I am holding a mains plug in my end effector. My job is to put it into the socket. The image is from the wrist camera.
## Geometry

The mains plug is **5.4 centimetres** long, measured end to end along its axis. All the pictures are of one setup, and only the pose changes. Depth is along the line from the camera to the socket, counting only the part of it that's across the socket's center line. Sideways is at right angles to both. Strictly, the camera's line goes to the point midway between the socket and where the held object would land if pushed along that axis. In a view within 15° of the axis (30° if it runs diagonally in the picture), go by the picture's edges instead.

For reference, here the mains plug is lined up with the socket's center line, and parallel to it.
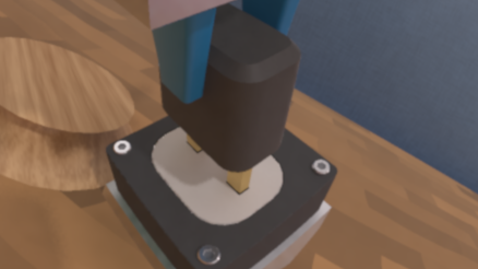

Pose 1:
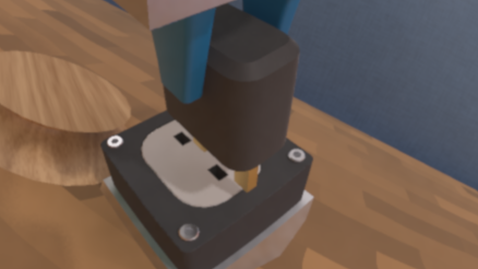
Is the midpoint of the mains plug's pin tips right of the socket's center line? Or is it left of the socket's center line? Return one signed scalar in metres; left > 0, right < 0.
-0.0084
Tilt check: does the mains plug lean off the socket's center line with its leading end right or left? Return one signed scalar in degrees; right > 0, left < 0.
+1
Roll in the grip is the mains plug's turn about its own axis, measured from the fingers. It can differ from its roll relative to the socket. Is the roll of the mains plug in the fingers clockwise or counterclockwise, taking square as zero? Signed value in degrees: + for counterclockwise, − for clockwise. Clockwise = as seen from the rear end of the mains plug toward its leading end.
0
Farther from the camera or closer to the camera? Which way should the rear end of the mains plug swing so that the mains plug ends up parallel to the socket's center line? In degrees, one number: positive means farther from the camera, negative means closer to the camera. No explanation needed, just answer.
+3

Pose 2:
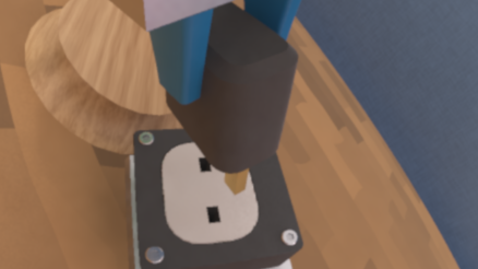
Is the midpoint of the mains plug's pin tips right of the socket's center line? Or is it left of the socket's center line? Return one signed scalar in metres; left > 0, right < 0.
-0.0002
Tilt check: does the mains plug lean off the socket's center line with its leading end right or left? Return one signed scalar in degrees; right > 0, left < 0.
+7
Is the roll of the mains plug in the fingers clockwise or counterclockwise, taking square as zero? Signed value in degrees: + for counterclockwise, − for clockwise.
-8
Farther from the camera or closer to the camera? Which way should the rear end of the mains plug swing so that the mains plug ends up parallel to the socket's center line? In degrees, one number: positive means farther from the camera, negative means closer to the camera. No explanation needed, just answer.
-6

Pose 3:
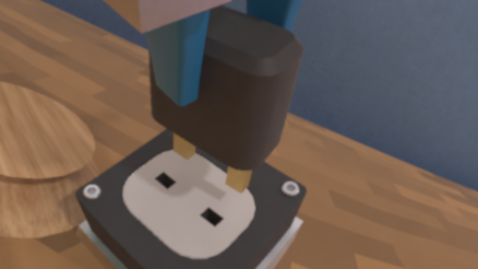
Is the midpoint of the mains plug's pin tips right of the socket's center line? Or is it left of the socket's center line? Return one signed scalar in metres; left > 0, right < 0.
-0.0070
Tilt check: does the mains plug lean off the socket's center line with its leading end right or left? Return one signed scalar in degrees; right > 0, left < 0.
-2
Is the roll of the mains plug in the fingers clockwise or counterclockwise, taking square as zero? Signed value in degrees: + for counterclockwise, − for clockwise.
+14
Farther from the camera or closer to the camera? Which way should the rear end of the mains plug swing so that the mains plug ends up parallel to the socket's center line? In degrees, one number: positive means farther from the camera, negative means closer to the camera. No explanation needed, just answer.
-2

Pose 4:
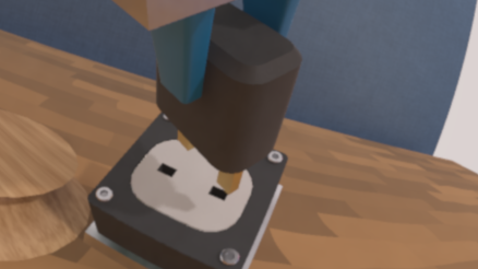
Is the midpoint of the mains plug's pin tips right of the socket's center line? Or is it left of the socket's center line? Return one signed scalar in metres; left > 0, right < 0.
-0.0040
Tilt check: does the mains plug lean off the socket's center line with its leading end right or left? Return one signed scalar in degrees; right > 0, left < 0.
0
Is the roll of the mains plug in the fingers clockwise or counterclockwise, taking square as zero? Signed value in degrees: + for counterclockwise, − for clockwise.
0
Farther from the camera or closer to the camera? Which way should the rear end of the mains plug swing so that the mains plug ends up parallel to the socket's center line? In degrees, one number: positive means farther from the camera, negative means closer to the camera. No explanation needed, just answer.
+1

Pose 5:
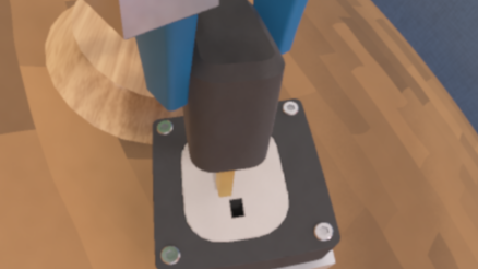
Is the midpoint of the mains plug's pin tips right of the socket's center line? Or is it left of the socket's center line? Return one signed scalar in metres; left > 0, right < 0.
+0.0042
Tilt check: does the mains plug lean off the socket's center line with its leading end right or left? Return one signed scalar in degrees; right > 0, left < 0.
-9
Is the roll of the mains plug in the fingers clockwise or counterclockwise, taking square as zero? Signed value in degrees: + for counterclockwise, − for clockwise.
-30
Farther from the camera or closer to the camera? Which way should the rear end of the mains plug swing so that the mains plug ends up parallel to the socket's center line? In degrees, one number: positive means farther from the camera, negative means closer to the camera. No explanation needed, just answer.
-11

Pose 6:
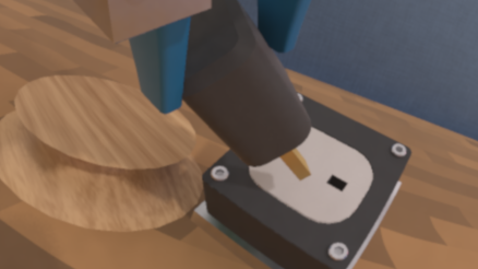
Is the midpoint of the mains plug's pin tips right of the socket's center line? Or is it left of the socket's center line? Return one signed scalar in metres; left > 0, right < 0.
+0.0079
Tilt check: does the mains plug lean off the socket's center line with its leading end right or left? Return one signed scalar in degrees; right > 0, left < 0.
+28

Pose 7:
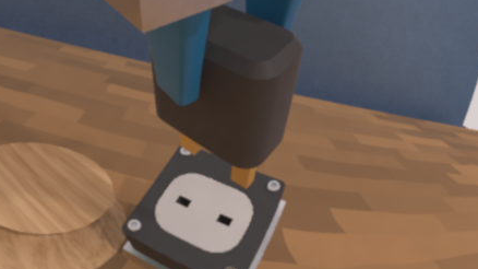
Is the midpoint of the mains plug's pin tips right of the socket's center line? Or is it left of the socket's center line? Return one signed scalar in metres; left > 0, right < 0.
-0.0053
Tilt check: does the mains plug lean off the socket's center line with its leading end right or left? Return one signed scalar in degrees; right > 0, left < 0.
-2
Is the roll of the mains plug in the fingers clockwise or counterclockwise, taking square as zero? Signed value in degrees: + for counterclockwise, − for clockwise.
+12
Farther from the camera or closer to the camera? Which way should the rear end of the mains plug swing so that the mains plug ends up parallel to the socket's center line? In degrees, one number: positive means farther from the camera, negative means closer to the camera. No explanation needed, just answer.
-5
